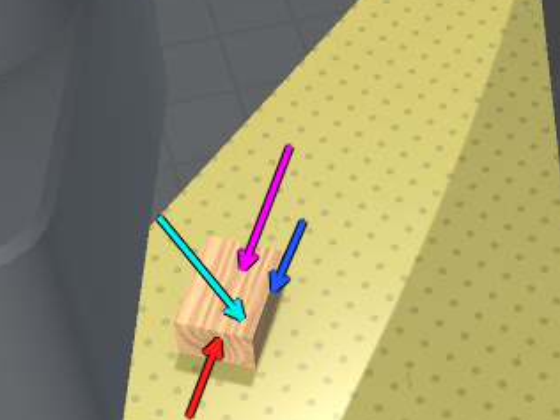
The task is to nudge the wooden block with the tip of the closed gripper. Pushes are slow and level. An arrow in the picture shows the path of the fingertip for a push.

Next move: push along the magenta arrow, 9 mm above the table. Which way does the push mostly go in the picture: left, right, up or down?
down

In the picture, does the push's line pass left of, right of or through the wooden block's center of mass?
Through it

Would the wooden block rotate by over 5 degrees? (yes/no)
no
